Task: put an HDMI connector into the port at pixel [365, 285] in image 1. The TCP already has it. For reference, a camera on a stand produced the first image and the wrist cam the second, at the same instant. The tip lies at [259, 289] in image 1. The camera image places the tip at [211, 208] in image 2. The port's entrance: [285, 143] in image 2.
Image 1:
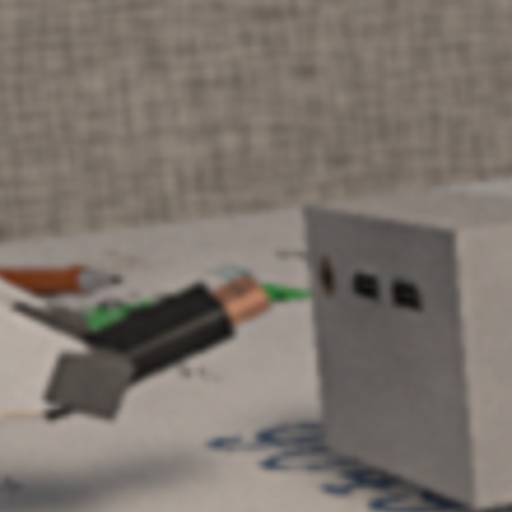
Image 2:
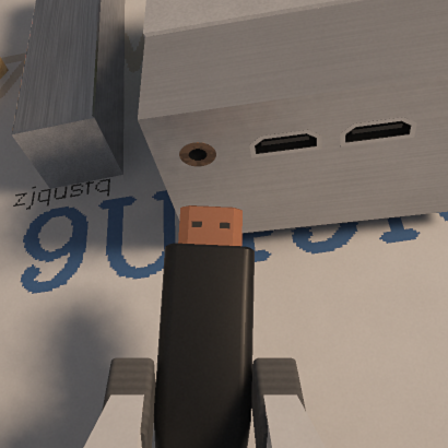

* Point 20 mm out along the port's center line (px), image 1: [271, 298]
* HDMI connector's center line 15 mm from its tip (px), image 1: [192, 320]
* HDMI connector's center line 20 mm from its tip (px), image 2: [207, 298]
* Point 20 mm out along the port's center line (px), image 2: [294, 213]
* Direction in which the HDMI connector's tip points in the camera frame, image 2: [0.05, -0.96, 0.27]
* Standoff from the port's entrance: 16 mm
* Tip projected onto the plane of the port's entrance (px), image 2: [210, 153]
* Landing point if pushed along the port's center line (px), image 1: [332, 279]

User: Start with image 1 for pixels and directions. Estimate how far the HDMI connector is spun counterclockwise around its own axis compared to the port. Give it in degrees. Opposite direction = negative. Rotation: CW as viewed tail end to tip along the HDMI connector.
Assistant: -11

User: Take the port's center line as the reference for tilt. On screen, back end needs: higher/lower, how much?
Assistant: Higher, 17°

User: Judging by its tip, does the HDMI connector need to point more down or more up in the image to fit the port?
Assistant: down

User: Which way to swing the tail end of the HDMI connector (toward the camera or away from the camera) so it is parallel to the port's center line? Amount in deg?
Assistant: 9° toward

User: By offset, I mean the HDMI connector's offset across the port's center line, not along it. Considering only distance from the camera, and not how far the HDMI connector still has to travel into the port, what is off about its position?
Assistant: It is too far from the camera

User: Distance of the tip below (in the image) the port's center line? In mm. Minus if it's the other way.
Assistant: -2
